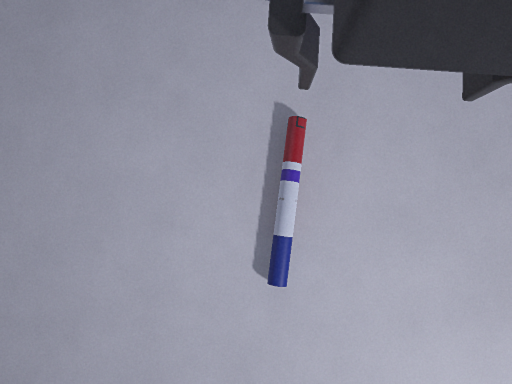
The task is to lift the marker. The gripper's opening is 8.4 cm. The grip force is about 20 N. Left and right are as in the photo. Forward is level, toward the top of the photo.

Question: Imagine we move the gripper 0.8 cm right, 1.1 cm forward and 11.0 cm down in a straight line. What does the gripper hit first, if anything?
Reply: The marker
